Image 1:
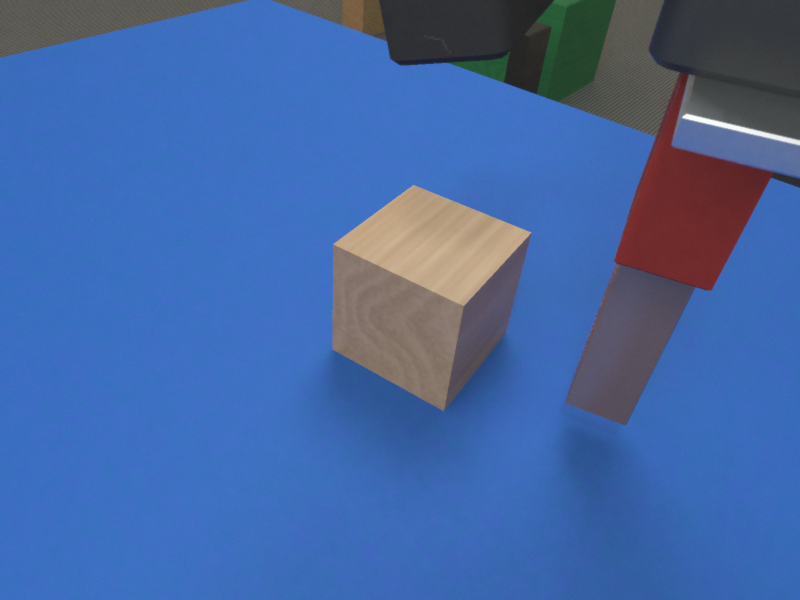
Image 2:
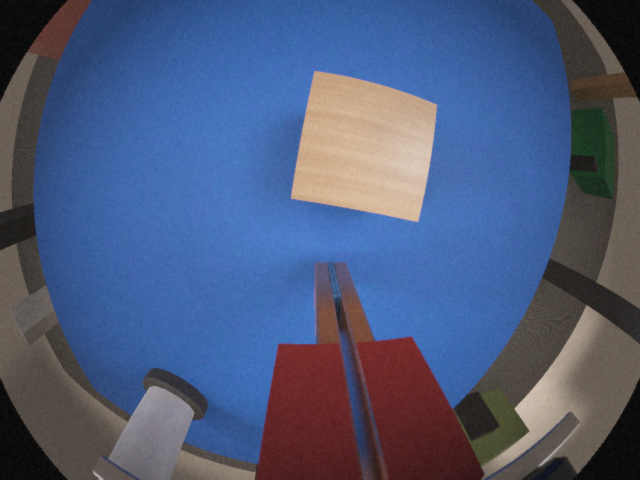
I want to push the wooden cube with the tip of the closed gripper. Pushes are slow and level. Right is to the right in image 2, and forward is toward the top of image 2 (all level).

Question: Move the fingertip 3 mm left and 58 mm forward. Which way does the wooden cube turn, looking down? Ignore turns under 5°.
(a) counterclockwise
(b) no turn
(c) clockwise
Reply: c

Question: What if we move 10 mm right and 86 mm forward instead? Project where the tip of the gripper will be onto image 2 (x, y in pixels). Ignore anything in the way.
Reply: (350, 128)

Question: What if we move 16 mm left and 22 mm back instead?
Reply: (304, 308)

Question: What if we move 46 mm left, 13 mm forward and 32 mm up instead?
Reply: (234, 282)
